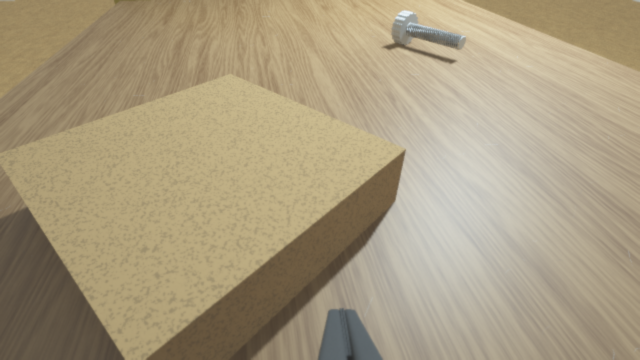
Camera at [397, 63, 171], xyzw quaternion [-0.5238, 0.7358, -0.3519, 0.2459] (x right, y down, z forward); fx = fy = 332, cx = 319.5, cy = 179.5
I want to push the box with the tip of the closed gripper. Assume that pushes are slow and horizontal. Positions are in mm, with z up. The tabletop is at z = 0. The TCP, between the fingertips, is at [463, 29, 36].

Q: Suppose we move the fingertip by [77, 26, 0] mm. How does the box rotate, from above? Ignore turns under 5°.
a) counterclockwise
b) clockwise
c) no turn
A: c
